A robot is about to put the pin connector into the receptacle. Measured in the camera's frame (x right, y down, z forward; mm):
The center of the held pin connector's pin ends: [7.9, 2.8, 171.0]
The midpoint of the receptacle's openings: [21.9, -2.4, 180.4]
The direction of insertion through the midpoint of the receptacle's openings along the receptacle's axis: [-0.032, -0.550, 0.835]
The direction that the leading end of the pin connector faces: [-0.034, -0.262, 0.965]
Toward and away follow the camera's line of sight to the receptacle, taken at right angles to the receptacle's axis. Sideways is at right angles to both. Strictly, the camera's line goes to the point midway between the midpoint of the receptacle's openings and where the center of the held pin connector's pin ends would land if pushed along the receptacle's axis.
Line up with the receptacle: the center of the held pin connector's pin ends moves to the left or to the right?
right
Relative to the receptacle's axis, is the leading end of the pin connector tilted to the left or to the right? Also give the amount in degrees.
left, 3.7°
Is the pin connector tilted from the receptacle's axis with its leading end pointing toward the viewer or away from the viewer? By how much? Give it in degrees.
away, 17.8°
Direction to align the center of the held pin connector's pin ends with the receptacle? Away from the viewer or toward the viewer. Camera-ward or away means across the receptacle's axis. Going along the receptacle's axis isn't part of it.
away
